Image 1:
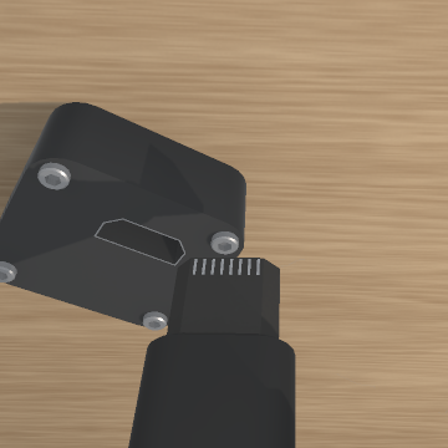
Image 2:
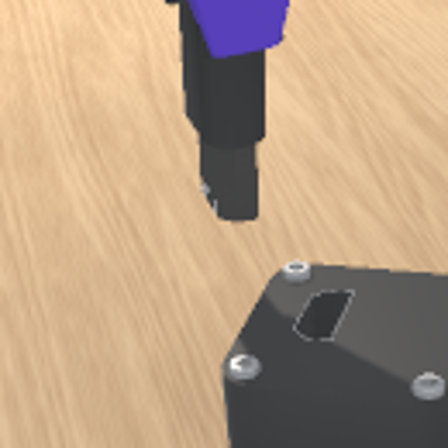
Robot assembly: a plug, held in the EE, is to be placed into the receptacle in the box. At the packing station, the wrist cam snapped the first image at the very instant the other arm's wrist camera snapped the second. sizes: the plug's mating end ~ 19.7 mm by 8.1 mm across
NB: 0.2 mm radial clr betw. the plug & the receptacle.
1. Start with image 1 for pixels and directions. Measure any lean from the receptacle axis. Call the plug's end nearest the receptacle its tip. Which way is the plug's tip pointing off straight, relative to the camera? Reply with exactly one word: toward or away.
toward
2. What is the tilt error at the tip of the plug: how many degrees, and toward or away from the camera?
2° toward the camera
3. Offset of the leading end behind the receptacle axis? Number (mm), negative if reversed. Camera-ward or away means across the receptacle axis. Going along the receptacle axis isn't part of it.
-17.8
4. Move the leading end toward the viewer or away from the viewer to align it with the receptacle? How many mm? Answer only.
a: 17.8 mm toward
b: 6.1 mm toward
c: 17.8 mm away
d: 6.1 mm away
c
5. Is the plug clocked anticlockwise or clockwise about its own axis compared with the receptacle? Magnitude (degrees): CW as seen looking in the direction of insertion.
anticlockwise, 33°
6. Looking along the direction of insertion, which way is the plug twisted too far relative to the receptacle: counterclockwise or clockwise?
counterclockwise
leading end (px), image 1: x=229, y=269
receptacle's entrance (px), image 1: x=143, y=240
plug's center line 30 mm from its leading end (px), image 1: x=214, y=428
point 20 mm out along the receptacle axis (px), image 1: x=128, y=315
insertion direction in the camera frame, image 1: [-0.01, -0.66, 0.75]
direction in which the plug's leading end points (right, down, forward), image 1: [0.02, -0.69, 0.72]
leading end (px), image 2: x=227, y=202
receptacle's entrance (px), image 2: x=322, y=314
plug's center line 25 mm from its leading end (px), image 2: x=223, y=86
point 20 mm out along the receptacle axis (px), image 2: x=319, y=228
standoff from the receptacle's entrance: 19.0 mm
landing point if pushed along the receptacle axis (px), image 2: x=234, y=281
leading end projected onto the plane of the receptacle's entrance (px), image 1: x=233, y=198
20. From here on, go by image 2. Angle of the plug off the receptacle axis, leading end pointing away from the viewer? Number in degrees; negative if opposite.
1
